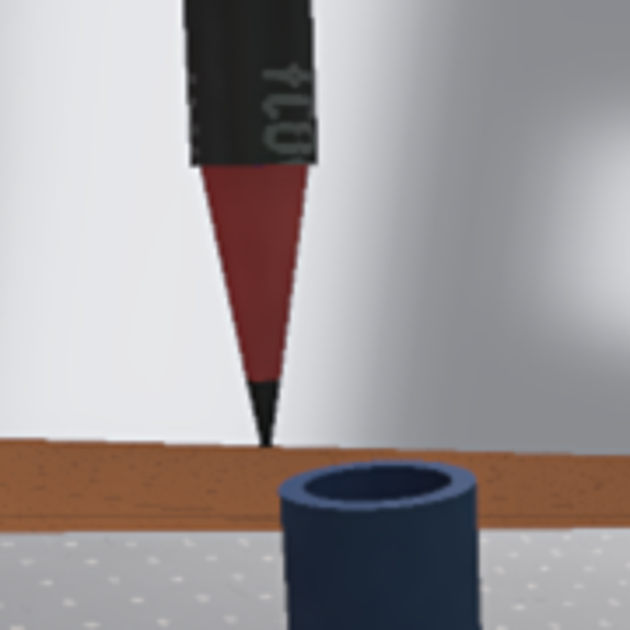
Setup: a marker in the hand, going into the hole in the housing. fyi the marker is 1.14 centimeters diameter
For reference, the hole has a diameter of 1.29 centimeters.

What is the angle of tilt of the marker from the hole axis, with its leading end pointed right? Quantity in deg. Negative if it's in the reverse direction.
-1.1
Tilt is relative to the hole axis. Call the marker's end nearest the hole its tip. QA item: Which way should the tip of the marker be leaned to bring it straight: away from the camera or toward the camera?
The tip should be leaned 2.4° away from the camera.
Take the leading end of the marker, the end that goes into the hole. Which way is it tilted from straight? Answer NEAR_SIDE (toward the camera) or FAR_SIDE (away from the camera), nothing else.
NEAR_SIDE
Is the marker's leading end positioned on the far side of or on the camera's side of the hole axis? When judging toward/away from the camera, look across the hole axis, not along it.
Far side
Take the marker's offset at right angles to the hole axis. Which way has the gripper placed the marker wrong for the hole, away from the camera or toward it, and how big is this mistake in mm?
Away from the camera, 8.5 mm.
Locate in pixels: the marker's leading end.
(266, 447)
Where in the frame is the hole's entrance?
(378, 482)
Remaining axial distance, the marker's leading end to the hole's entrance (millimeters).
1.9 mm
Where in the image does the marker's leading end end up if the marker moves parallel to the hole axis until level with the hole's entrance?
(267, 467)
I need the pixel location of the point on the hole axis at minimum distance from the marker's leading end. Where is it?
(376, 461)
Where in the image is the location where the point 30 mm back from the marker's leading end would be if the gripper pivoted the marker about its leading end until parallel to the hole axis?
(245, 112)
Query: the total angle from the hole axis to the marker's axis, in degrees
2.6°
